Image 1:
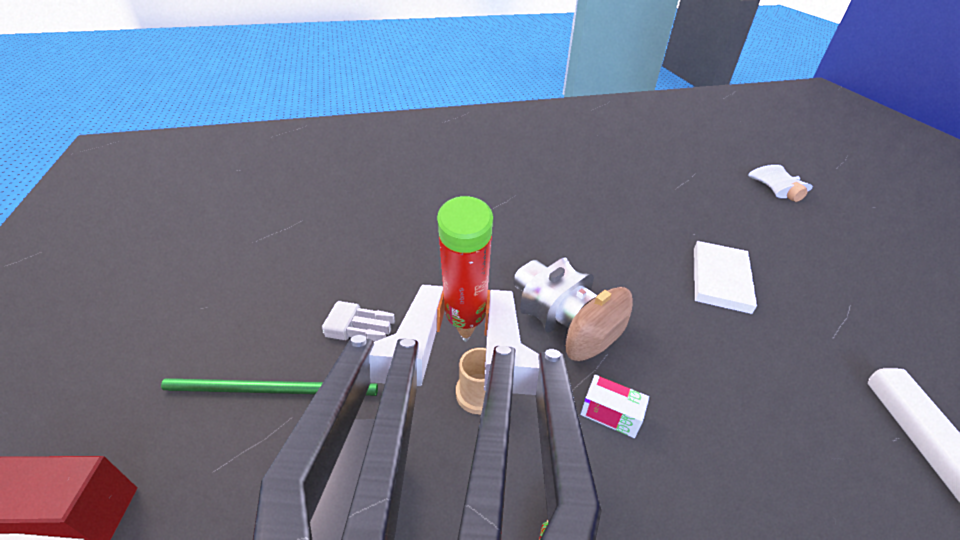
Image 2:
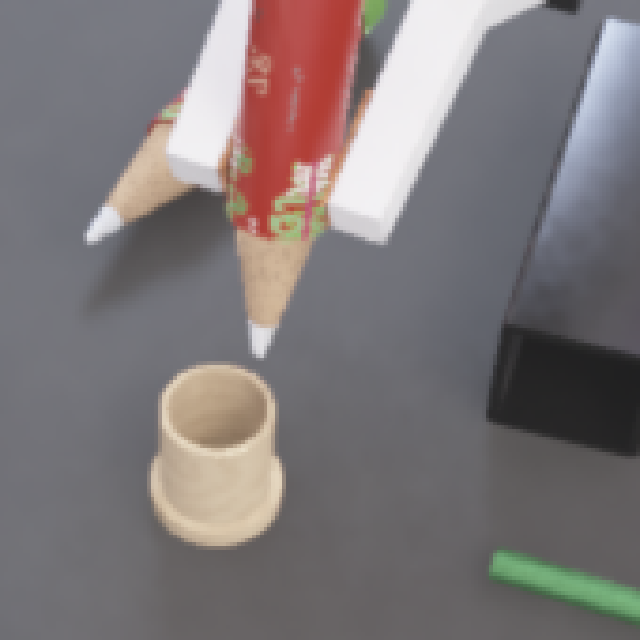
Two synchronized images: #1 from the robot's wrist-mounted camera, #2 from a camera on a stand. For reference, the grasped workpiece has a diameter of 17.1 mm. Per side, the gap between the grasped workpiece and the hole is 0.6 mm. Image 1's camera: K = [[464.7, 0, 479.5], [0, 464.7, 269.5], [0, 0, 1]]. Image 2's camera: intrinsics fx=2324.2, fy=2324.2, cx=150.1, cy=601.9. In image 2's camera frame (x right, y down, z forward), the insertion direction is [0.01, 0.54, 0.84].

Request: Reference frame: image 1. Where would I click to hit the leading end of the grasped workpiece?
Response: [465, 339]
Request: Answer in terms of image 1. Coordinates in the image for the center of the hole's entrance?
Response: [480, 363]
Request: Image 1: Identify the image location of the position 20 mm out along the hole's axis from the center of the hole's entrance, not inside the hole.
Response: [481, 337]
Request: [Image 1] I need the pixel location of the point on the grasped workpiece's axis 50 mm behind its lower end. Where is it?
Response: [465, 283]
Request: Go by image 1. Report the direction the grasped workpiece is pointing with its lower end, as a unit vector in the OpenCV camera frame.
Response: [-0.02, 0.55, 0.83]
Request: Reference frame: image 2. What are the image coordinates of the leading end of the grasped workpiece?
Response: [258, 352]
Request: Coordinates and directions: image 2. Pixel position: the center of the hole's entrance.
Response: [217, 408]
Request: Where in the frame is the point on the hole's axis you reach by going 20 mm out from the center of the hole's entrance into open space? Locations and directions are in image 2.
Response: [218, 337]
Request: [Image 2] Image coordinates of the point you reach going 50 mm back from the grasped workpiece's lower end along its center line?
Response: [293, 99]
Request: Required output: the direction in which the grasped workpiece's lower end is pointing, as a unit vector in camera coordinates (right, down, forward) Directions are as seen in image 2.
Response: [-0.08, 0.72, 0.68]
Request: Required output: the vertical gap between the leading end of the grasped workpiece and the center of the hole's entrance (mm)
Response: 18.6 mm
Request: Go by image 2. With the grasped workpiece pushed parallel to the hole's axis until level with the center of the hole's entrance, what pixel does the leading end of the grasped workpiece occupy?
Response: [256, 418]
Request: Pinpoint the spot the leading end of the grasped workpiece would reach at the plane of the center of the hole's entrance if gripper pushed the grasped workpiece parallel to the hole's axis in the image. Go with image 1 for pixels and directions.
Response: [465, 364]
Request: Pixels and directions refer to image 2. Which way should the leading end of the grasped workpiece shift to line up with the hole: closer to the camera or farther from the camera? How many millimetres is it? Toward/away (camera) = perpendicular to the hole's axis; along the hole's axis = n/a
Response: Farther, 2.0 mm
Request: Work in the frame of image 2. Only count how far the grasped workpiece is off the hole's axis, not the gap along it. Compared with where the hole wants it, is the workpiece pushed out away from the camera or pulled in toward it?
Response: Pulled in
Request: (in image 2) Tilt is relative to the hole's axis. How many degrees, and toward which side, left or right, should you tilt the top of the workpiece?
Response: 5 degrees, left
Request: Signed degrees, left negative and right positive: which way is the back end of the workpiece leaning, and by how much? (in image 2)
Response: +5°
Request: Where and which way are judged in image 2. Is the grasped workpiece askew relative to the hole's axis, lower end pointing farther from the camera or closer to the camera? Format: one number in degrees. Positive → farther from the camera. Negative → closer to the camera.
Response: -14
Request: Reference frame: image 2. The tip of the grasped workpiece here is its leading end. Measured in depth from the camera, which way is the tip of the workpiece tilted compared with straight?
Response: Toward the camera
